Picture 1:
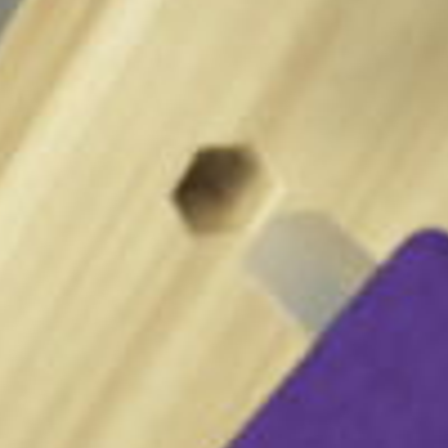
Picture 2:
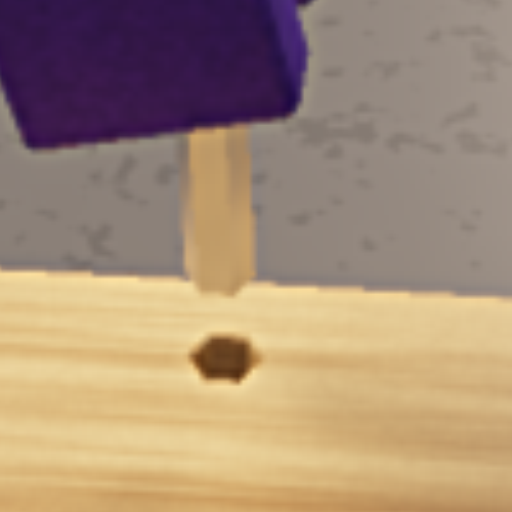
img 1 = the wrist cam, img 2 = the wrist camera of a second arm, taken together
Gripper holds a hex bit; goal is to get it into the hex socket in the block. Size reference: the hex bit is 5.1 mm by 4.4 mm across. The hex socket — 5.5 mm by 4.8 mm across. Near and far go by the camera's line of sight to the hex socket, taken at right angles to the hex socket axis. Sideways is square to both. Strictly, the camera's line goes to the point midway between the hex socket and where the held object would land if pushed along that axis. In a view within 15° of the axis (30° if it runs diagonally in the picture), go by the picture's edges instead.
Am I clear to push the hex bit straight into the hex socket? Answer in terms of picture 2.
Yes. It's lined up and straight, so guide it straight in.
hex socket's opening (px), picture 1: [226, 191]
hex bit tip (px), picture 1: [289, 253]
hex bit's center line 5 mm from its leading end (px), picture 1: [333, 295]
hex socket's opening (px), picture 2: [225, 357]
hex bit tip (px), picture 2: [220, 278]
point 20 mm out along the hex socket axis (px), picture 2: [214, 148]
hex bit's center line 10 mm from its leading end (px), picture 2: [214, 170]
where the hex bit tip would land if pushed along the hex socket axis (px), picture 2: [224, 357]
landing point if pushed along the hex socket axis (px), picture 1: [225, 192]
